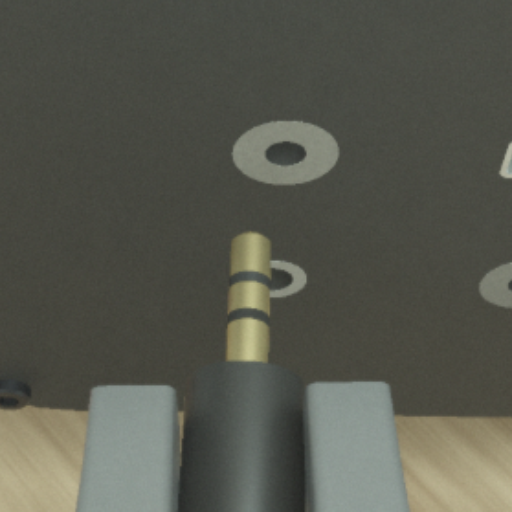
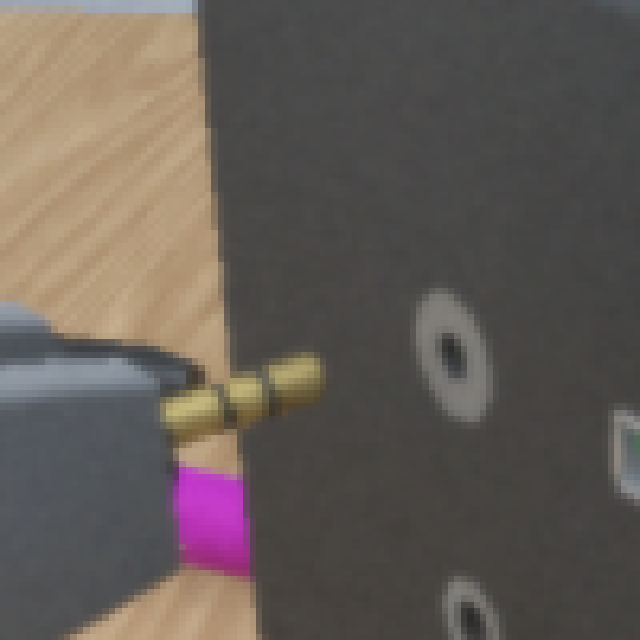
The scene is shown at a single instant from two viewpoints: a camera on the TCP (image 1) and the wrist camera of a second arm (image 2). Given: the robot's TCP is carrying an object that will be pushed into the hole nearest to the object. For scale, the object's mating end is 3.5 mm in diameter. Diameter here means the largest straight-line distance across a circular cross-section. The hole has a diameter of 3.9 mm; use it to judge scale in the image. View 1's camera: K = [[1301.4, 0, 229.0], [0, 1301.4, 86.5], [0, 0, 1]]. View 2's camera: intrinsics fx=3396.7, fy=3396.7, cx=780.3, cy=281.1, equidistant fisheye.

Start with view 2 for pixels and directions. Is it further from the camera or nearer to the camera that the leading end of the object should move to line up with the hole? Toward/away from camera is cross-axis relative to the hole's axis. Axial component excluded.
Nearer
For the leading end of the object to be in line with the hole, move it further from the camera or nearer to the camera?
Nearer
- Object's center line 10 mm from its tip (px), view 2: (196,416)
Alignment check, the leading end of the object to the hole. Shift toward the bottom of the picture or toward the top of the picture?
Down
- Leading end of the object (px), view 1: (251,238)
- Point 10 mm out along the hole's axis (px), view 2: (336,394)
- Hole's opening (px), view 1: (285,153)
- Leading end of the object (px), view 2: (318,376)
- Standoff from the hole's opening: 10 mm
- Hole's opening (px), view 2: (453,356)
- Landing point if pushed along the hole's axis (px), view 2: (429,341)
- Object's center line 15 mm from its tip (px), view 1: (245,398)
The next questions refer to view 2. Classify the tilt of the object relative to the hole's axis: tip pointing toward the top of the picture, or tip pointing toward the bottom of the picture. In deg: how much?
0 deg
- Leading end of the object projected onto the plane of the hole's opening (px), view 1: (250,151)
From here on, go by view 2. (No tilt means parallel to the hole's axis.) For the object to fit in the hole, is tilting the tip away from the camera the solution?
Yes
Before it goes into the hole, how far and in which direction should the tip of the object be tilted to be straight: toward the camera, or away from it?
3° away from the camera
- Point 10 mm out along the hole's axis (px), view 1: (288,245)
